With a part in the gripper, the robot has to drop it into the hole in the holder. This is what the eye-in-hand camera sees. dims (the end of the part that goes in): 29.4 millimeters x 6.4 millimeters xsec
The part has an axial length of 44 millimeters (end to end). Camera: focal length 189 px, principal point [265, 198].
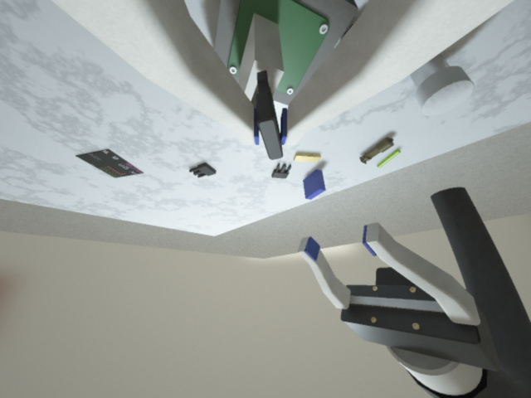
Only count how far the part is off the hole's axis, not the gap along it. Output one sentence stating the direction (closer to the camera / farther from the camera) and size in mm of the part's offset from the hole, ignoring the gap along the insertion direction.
The part is 5.2 mm closer to the camera.
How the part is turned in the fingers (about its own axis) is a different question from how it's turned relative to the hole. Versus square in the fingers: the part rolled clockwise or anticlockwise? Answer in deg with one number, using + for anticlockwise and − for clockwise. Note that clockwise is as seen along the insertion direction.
13
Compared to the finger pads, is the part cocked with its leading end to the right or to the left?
left
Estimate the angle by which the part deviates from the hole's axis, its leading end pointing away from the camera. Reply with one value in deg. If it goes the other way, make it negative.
0
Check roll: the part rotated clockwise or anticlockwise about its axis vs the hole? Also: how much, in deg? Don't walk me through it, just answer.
34° anticlockwise
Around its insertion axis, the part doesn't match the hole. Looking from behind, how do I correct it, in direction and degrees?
Clockwise by 34°
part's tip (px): [266, 91]
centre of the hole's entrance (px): [258, 96]
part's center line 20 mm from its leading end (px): [268, 112]
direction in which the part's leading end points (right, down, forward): [-0.07, -0.90, 0.43]
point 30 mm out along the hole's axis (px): [258, 128]
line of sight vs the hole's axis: 36°
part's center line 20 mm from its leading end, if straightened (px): [267, 112]
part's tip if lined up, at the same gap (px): [258, 98]
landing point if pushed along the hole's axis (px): [266, 88]
